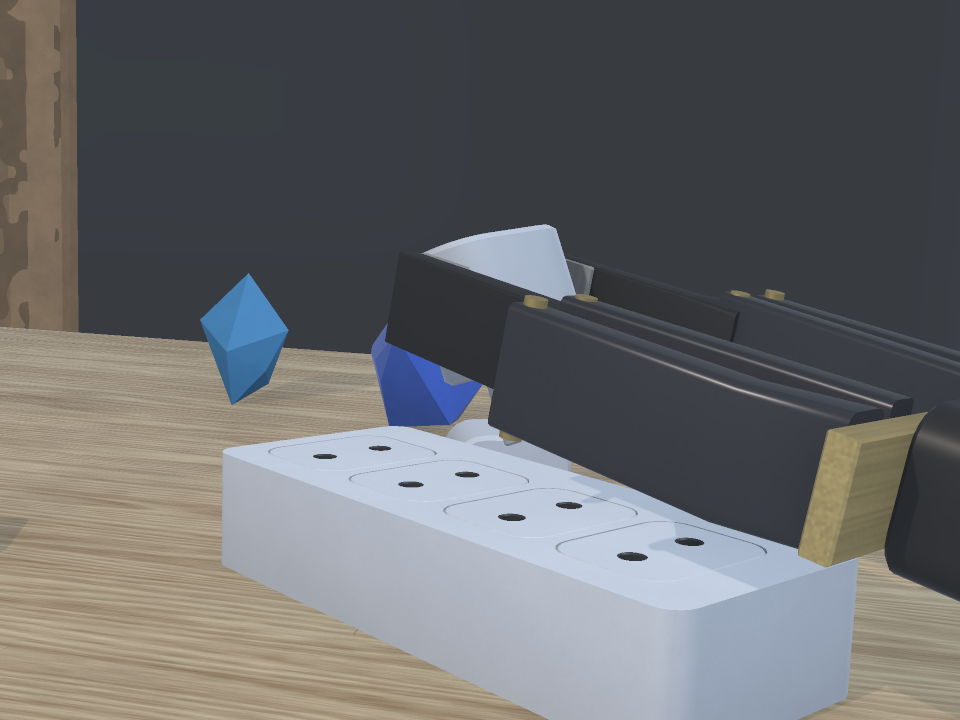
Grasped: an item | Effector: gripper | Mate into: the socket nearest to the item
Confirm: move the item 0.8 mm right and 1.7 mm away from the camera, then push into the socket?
No. Swing the item's tail end 19° right and 10° towards the camera, pivoting on its tip. Turn it 5° clockwise, as seen from its tail end. Then make that move, and guide it straight in.
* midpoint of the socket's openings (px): [541, 511]
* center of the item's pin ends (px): [540, 435]
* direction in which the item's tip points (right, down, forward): [0.29, 0.96, -0.05]
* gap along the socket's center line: 18.8 mm
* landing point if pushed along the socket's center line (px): [537, 513]
